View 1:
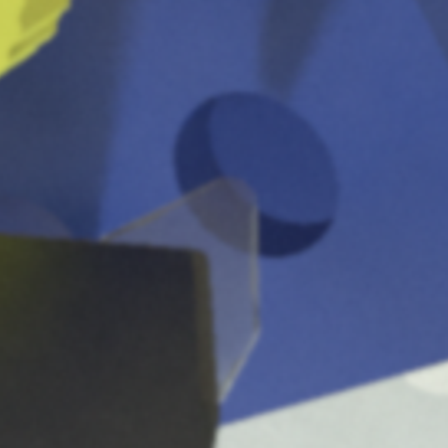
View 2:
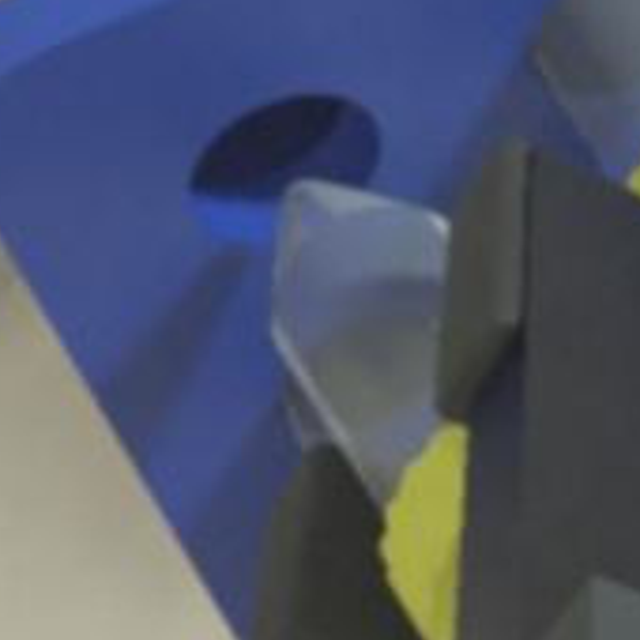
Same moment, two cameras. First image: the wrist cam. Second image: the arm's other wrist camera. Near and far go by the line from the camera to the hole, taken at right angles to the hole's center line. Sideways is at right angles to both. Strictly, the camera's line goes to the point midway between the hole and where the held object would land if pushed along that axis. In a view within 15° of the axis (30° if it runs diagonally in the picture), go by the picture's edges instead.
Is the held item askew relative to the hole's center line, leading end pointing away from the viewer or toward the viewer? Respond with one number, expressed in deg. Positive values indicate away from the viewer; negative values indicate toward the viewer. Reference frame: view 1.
-8

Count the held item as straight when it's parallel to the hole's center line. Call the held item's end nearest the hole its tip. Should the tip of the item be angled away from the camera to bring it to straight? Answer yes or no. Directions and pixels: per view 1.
yes

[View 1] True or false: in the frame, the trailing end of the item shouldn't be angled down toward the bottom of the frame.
True

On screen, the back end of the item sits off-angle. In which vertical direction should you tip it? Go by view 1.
Up
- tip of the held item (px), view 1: (235, 194)
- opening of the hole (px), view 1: (254, 176)
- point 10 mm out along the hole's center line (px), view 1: (200, 227)
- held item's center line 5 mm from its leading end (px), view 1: (212, 231)
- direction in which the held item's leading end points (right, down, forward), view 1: [0.41, -0.66, 0.63]
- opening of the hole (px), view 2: (286, 171)
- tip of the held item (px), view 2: (304, 201)
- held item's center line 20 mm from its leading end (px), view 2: (408, 347)
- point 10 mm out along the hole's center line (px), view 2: (333, 263)
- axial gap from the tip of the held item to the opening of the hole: 3 mm
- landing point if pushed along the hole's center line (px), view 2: (288, 170)
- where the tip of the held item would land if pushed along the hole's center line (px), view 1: (253, 177)

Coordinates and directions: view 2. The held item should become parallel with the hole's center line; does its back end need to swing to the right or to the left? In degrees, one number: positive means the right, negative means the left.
-5

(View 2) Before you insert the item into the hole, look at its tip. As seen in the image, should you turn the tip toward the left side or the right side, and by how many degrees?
The right side, 5 degrees
